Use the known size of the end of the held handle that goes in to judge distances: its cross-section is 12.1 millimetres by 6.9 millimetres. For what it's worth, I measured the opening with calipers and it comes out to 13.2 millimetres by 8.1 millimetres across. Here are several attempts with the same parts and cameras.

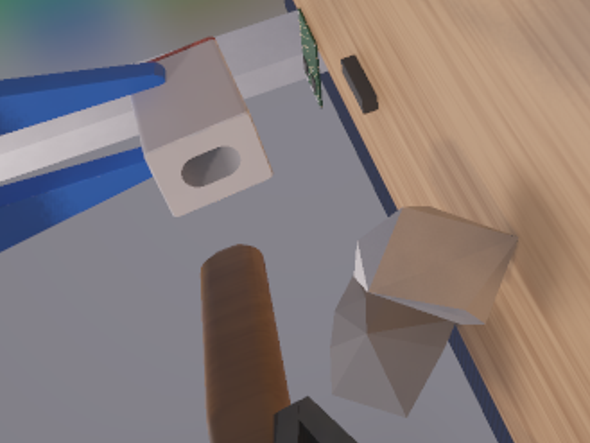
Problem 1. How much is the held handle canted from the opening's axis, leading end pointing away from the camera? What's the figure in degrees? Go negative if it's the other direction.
+13
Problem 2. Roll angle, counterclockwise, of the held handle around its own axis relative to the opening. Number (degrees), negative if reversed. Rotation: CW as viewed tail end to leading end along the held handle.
+1
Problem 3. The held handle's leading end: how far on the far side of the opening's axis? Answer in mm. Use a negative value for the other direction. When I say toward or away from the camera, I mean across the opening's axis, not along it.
+1.2
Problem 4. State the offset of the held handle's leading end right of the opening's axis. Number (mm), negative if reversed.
-2.1

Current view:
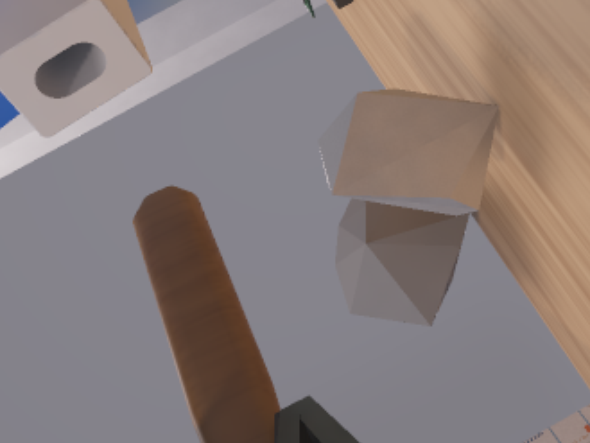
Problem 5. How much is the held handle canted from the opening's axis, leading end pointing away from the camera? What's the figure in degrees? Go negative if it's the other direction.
-3
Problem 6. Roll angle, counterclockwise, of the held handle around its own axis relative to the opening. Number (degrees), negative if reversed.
-10
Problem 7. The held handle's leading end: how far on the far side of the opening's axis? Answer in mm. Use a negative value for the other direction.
+21.2
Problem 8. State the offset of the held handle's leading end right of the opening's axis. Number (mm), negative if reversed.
+9.3

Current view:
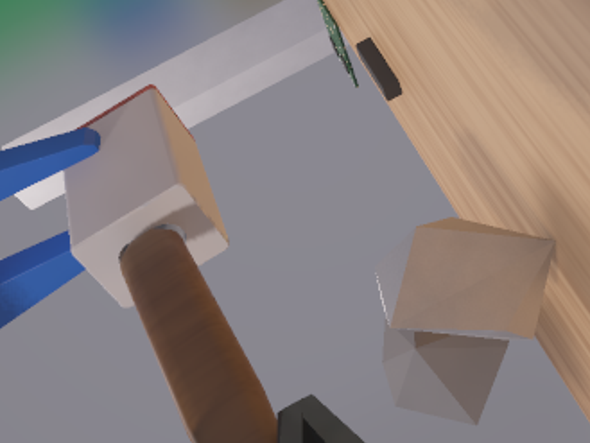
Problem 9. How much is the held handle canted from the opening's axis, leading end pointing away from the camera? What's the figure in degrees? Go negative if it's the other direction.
+5
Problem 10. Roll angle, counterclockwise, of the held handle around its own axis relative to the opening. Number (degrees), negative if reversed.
-4
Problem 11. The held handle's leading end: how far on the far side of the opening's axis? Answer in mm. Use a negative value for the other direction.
-2.3
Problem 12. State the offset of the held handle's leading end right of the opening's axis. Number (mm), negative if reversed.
-0.9
